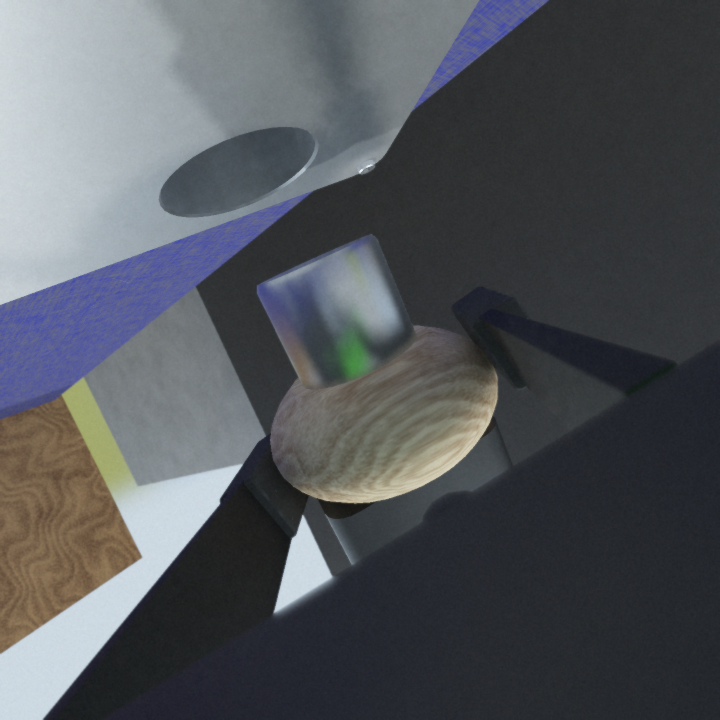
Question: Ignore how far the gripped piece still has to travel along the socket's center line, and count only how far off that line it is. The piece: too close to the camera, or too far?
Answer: Too far
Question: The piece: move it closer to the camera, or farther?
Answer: Closer
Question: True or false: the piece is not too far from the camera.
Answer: False
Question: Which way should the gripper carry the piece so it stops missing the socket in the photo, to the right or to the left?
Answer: It should carry it to the left.
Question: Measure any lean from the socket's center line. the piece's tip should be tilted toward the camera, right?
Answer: no
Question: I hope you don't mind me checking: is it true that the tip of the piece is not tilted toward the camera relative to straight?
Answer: No
